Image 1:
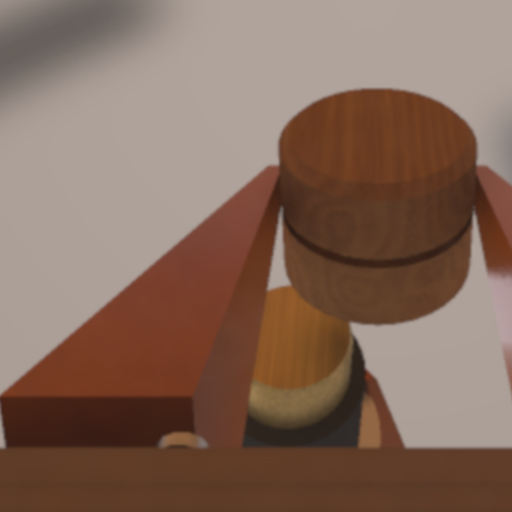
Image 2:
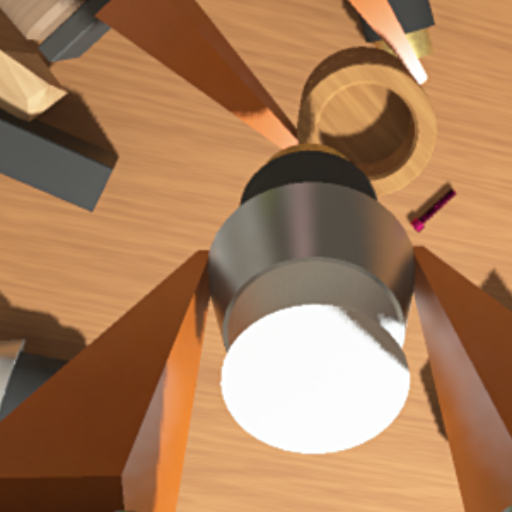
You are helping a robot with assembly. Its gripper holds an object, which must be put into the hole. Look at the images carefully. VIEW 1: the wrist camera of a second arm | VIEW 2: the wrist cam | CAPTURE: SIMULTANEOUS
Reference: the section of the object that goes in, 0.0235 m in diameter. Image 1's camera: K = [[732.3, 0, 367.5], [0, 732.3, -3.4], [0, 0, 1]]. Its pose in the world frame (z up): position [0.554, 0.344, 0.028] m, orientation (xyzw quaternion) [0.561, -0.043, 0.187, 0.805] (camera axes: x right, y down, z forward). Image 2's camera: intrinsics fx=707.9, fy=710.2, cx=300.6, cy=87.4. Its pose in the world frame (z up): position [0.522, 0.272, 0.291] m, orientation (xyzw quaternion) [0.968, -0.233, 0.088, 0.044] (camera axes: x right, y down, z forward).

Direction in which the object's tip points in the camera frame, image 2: [-0.01, -0.36, 0.93]
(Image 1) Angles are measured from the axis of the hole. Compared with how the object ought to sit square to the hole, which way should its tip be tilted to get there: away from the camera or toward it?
Away from the camera
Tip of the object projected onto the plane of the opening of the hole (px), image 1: (288, 265)
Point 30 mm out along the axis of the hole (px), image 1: (376, 374)
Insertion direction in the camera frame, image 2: [0.04, -0.22, 0.98]
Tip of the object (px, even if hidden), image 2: (308, 187)
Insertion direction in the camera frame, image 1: [0.00, -0.93, -0.36]
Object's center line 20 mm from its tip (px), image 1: (290, 396)
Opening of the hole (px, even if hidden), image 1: (377, 254)
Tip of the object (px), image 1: (292, 333)
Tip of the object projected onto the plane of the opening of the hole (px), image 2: (309, 164)
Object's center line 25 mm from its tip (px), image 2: (310, 250)
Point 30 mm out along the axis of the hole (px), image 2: (374, 172)
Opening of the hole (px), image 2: (366, 131)
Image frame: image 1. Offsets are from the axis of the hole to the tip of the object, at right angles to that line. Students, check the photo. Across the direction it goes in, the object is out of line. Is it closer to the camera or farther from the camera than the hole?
Closer
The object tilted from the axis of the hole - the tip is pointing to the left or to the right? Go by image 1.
Right
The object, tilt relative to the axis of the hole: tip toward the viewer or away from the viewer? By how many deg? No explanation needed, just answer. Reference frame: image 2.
Toward, 9 degrees
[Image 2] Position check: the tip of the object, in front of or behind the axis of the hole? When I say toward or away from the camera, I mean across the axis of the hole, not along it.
Behind
